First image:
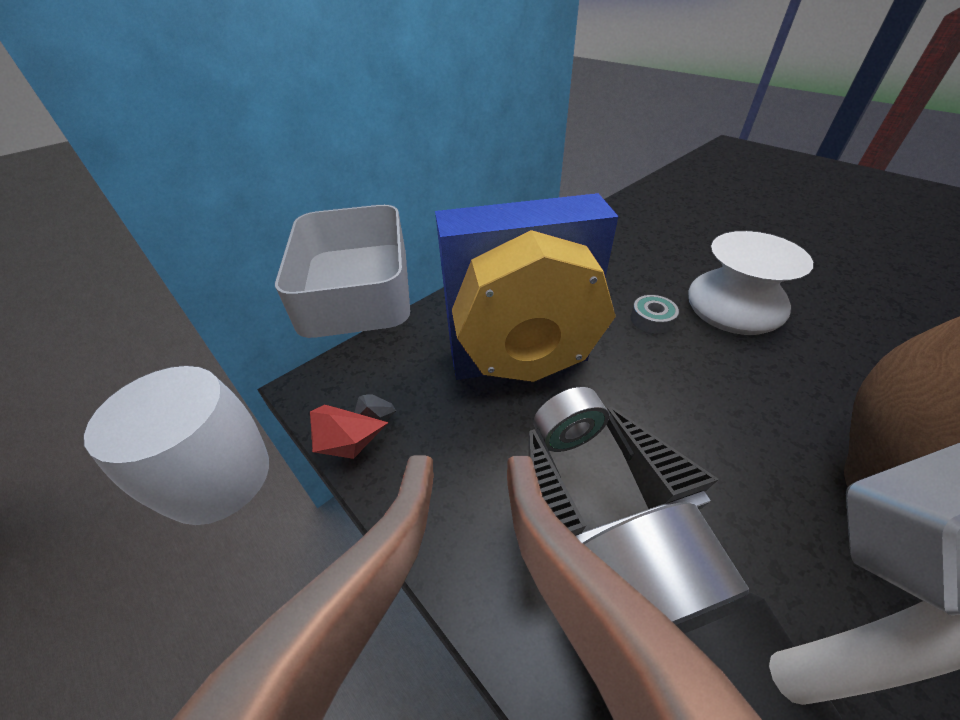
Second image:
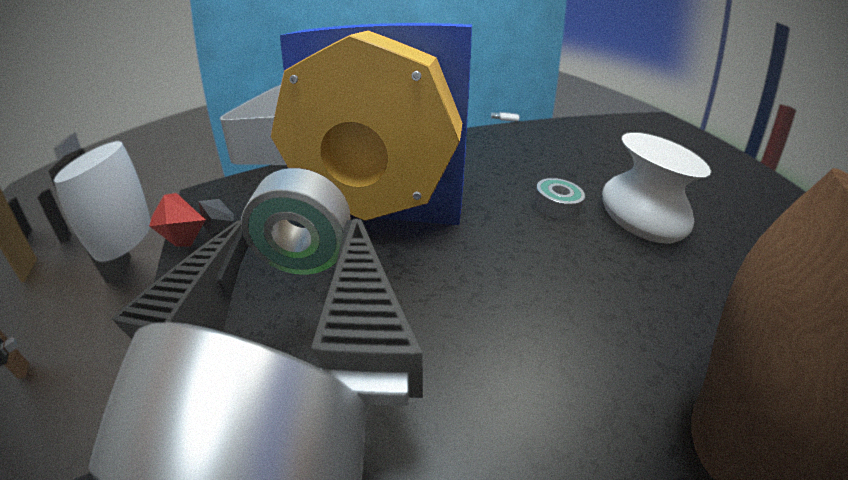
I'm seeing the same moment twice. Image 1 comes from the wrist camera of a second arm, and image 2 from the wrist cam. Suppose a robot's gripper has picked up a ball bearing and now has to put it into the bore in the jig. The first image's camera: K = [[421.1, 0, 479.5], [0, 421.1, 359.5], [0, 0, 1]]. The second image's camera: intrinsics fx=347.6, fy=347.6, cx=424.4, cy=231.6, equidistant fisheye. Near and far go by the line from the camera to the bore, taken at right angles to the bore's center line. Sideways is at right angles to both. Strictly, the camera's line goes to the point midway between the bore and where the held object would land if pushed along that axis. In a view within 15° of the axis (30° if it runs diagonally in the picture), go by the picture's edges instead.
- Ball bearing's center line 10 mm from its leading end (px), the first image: (573, 424)
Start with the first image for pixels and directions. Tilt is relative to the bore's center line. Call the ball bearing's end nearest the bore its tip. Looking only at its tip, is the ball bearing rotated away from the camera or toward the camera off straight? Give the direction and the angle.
Toward the camera, 5.6°
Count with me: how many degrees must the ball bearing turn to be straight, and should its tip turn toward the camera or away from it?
5.6 degrees, away from the camera.
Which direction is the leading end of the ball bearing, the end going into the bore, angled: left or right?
left
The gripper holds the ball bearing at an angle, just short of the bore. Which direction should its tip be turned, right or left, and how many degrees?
Right, 8.4 degrees
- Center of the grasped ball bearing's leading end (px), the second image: (300, 212)
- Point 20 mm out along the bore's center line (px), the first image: (540, 360)
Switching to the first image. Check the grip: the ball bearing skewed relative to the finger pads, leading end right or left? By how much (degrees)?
Left, 1.6 degrees
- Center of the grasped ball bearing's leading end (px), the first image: (565, 410)
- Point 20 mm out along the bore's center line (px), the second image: (340, 171)
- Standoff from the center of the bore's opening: 66.8 mm
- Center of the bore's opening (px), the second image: (353, 155)
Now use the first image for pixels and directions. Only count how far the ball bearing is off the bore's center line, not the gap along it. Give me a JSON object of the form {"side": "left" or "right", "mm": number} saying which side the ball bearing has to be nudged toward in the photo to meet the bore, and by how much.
{"side": "left", "mm": 2.8}
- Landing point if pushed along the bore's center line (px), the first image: (534, 333)
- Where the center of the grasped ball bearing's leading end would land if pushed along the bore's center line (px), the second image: (353, 145)
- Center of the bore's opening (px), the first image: (533, 340)
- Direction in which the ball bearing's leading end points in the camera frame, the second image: [-0.03, -0.63, 0.78]
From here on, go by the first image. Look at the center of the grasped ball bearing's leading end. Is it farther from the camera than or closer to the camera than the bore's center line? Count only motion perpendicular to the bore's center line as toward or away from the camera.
Closer
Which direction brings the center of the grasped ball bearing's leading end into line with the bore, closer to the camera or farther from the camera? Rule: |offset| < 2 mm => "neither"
Farther
